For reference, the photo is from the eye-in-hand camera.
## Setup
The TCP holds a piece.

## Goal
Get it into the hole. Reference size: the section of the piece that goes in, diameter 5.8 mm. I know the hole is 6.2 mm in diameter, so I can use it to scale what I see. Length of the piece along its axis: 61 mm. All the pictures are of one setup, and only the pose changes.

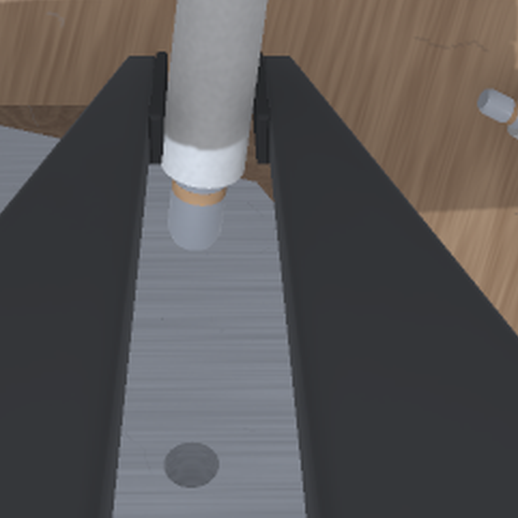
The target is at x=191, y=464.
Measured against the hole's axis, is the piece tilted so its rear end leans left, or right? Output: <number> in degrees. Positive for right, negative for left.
6
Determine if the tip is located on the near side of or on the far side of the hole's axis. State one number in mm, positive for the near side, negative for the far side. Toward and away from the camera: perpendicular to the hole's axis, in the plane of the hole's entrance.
-1.9
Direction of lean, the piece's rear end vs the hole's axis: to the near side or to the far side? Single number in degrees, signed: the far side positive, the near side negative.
-4
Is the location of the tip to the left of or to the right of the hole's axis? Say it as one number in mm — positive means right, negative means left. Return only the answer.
0.3
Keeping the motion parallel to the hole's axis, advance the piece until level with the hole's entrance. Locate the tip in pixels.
x=193, y=450

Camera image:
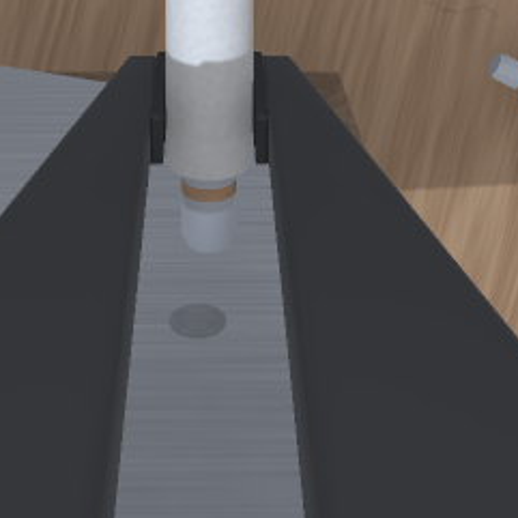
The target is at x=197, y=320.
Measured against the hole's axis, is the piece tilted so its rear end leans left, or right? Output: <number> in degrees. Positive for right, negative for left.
0
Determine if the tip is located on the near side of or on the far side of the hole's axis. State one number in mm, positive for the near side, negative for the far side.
-0.2
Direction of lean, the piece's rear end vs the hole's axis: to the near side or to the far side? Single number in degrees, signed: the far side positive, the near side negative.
-2
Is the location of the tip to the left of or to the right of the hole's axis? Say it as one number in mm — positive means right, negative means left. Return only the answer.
1.2
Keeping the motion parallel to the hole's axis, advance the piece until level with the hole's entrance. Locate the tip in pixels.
x=208, y=319

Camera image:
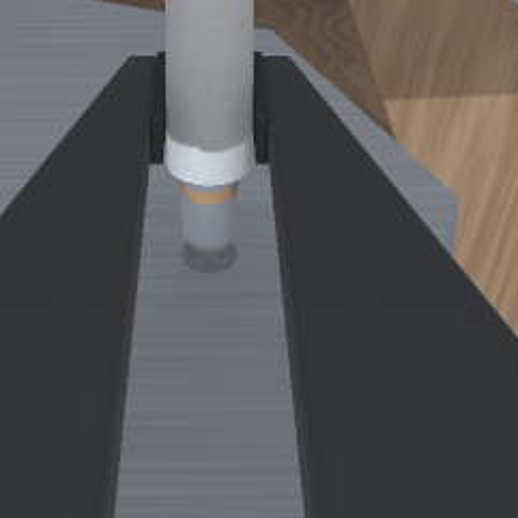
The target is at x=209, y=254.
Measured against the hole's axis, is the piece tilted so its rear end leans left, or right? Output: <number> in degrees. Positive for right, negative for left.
0
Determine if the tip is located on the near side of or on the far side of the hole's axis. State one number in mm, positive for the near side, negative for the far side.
0.0
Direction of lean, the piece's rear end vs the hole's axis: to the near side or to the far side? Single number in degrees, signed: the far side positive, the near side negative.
0
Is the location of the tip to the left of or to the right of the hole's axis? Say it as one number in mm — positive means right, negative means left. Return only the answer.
0.0
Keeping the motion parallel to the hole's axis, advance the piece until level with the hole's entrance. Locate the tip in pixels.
x=209, y=254

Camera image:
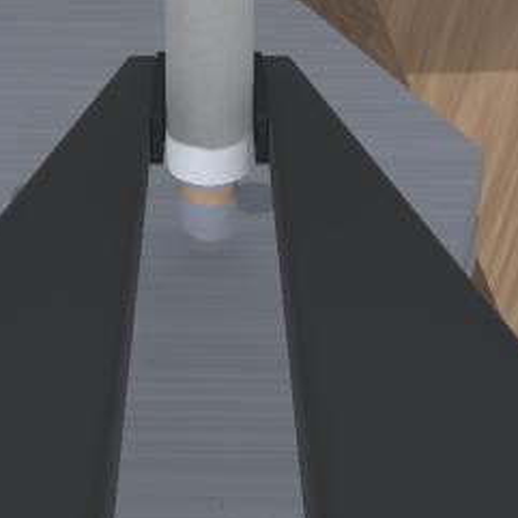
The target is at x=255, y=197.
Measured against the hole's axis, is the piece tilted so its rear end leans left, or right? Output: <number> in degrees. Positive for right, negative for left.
-1
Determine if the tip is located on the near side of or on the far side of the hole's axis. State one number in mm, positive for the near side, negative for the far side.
8.6
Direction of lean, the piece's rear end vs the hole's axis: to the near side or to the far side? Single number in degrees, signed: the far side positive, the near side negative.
1
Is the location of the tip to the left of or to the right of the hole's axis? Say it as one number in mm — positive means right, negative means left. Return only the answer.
-5.0
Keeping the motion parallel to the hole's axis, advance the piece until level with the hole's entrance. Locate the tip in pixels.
x=209, y=243

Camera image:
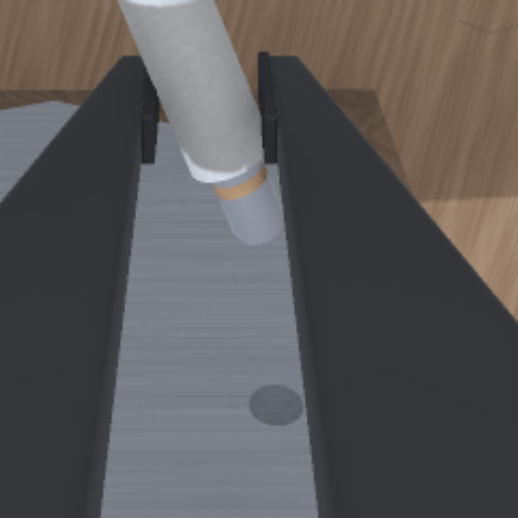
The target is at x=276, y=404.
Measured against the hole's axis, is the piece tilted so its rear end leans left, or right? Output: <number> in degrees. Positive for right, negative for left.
-21
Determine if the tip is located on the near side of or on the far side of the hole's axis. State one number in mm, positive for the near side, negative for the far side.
2.1
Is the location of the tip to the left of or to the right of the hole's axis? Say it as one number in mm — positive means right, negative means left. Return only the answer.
-1.7
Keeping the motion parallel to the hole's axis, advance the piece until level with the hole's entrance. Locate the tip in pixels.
x=260, y=418

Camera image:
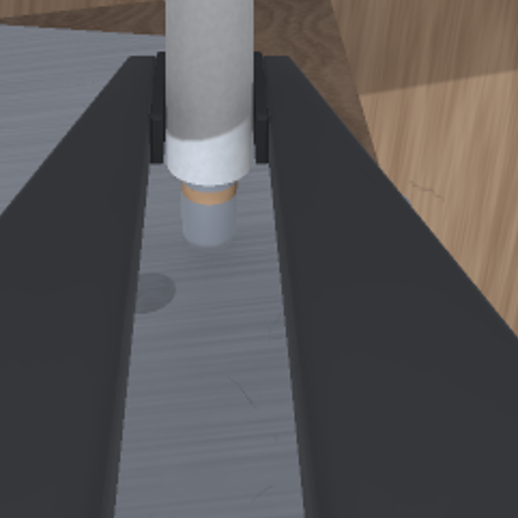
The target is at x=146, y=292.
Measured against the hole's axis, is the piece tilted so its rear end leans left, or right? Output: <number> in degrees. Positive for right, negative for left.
7
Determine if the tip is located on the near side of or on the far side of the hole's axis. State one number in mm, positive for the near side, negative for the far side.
-4.2
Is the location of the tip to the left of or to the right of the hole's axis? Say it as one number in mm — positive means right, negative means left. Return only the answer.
7.3
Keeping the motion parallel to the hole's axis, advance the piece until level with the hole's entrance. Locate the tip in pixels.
x=211, y=254

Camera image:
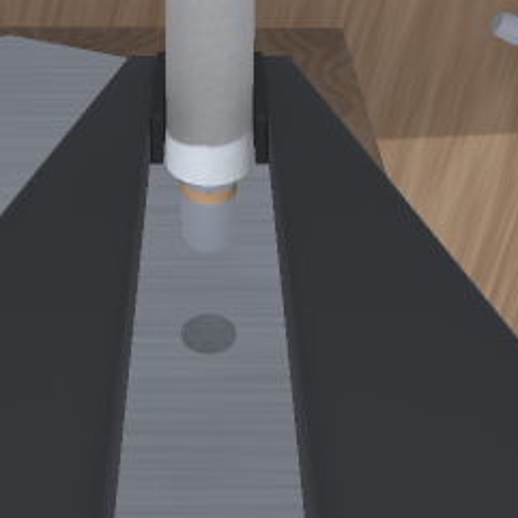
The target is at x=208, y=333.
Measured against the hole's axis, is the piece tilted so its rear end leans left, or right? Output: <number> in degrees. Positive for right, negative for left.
0
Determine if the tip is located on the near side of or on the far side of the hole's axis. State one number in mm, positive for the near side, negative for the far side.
0.0
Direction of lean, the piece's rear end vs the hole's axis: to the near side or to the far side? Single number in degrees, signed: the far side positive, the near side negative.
0
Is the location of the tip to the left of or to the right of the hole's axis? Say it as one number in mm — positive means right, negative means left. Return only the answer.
-0.1
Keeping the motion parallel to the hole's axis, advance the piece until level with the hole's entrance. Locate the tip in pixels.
x=207, y=333

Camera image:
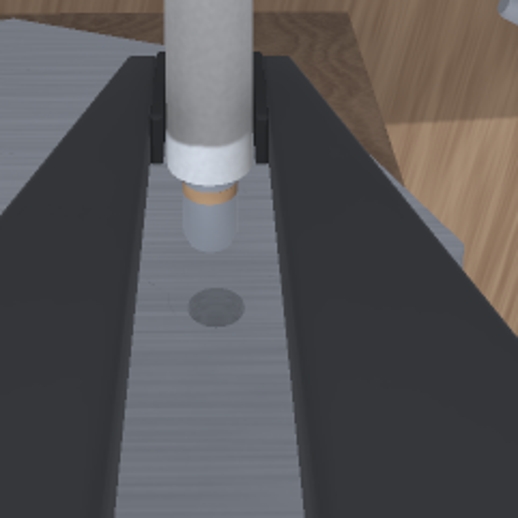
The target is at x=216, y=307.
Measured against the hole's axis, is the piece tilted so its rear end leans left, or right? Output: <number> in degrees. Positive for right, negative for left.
0
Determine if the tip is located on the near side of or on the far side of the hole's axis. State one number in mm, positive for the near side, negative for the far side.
-1.0
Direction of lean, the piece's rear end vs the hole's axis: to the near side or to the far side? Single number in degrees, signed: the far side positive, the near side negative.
0
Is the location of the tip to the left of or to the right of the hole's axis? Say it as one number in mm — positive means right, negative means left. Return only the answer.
-0.6
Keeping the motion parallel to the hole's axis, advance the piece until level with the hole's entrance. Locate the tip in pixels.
x=210, y=300
